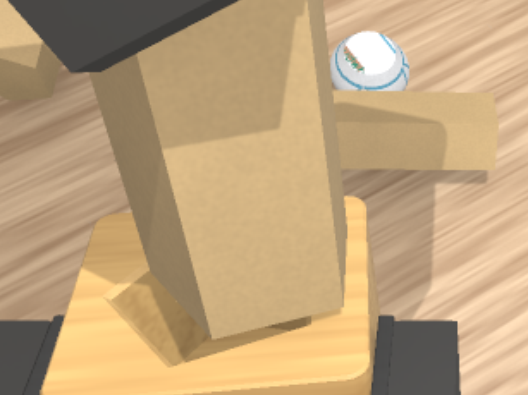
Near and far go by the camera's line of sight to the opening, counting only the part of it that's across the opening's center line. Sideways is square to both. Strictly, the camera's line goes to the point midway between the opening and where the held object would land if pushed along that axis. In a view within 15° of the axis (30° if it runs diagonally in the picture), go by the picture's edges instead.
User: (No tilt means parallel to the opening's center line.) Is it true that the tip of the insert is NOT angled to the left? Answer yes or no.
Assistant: no
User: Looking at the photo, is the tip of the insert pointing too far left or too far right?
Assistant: It's pointing too far left.
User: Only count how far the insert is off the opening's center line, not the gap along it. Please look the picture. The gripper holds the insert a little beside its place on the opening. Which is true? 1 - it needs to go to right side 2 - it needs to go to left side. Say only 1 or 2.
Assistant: 2
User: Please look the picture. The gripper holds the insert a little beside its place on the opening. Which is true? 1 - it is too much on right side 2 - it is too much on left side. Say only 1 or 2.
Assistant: 1
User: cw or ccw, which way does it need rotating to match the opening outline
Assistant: ccw
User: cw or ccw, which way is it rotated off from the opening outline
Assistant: cw
